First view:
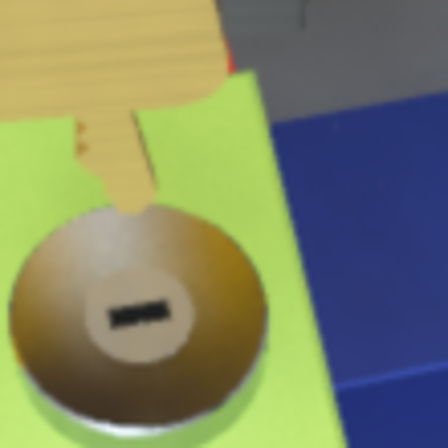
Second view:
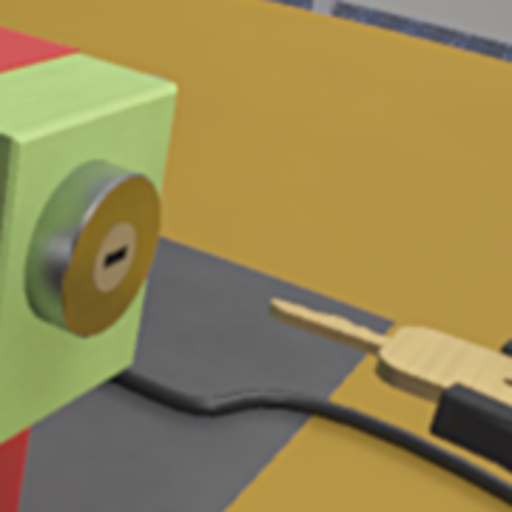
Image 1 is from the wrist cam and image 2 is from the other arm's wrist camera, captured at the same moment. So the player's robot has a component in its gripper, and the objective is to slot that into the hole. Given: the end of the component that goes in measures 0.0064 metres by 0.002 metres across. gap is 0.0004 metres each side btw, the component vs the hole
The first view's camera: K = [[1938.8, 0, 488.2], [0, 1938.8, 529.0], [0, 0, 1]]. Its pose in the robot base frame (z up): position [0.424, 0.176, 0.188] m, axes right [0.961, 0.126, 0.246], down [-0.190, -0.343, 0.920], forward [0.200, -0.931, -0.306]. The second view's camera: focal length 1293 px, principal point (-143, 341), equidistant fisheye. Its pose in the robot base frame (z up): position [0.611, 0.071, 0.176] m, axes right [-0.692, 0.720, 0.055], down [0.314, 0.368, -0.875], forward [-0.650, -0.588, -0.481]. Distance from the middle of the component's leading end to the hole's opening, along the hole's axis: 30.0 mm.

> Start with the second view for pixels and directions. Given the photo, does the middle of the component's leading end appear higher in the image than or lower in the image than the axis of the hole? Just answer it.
higher
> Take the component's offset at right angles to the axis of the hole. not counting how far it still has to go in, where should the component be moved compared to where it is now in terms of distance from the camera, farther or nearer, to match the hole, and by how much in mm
farther, 1.0 mm
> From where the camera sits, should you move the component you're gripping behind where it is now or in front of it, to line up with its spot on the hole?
Behind
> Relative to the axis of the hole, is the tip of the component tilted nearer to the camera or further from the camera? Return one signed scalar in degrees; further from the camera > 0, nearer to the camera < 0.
-6.2
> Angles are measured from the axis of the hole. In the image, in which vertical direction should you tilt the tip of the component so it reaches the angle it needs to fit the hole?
Up
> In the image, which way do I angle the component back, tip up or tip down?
Tip up
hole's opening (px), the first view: (139, 314)
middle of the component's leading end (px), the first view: (130, 205)
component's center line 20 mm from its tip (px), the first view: (93, 101)
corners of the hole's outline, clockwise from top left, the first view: (106, 308), (167, 298), (172, 319), (110, 329)
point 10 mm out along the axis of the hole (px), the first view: (135, 274)
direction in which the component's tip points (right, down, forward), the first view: [-0.01, 0.32, 0.95]
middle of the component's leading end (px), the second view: (271, 305)
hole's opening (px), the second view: (115, 257)
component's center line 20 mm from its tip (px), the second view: (386, 347)
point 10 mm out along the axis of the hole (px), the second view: (164, 277)
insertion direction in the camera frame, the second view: [-0.72, -0.37, 0.59]
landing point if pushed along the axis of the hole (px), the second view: (117, 243)
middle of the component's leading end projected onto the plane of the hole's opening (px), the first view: (142, 334)
